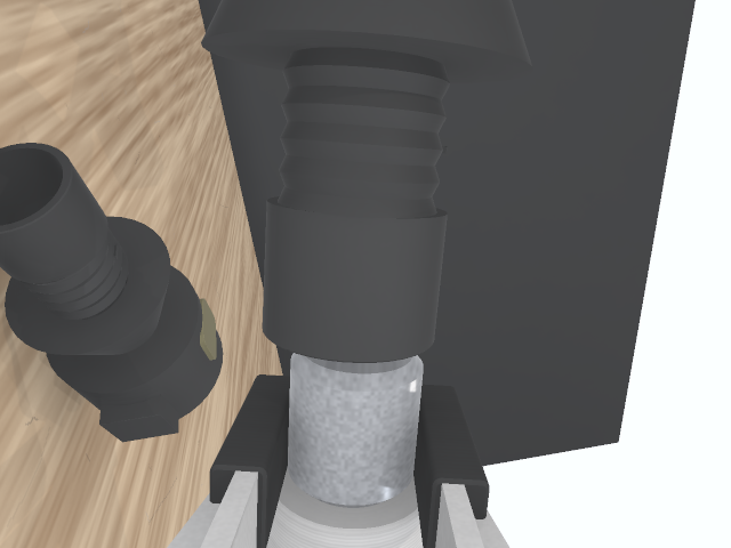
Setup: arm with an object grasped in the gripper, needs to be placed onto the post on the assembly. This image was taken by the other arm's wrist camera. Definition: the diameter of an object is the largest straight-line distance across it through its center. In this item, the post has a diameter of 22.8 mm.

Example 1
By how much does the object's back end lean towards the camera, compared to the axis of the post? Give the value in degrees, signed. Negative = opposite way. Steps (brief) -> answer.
If it were straight, the object would be seen about 69° from end-on
It's seen about 72° from end-on
Its back end leans 72 - 69 = 3° further from the camera, so its leading end points nearer to the camera
Final answer: -3
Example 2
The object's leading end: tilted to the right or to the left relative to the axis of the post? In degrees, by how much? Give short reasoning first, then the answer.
Leading end at x=348, y=331
30 mm back along its center line: x=362, y=139
If it were straight, that would be at x=359, y=139
The difference has a component of 2.5 px to the right
At about 6.8 px/mm, that's 2.5 / 6.8 = 0.4 mm
Its back end leans asin(0.4 / 30) = 1° that way, so its leading end points to the left
Final answer: Left, 1°
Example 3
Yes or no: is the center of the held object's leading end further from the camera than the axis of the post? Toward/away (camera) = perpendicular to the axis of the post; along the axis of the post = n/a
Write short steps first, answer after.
Leading end at x=348, y=331, post at x=357, y=350
Gap along the axis ≈ 5.4 mm
Pushed straight on, it lands at x=347, y=362
Its miss has a component of 13.4 px nearer to the camera
Scale that way ≈ 2.4 px/mm
Offset = 13.4 / 2.4 = 5.6 mm
Final answer: No
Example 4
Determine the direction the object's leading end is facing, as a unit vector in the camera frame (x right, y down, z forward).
[-0.07, 0.97, 0.22]
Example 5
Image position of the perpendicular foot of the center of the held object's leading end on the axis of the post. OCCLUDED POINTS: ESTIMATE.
x=359, y=320
